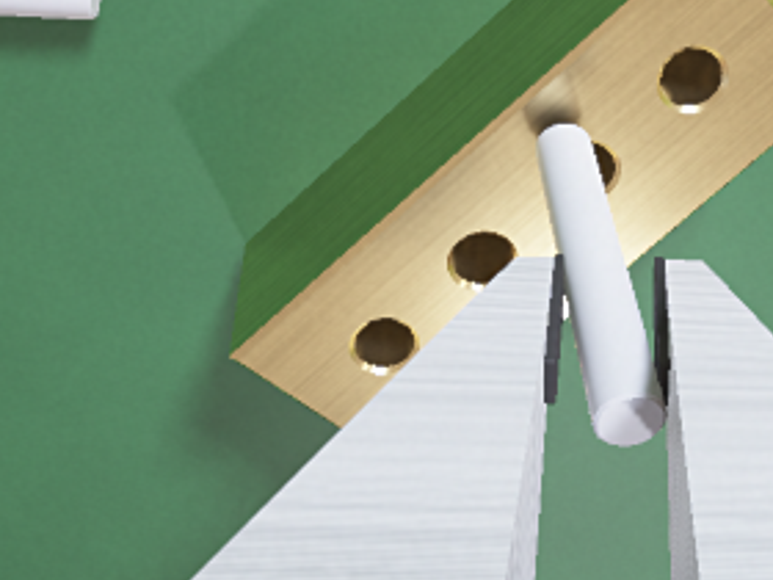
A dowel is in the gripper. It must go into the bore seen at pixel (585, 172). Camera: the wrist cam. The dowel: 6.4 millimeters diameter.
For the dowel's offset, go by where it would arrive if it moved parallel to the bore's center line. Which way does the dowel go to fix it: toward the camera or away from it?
Away from the camera, 6.0 mm.
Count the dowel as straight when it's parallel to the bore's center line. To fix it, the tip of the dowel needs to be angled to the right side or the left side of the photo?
It needs to be angled to the left side.
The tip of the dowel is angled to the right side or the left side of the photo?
It is angled to the right side.
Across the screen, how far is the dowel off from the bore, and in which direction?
1.5 mm to the left
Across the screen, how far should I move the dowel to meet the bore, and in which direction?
1.5 mm to the right
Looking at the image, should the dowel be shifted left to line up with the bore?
No
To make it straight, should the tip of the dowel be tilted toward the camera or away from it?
The tip should be tilted 5° away from the camera.
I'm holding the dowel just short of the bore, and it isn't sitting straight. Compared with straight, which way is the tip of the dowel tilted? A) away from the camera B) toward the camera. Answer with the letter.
B
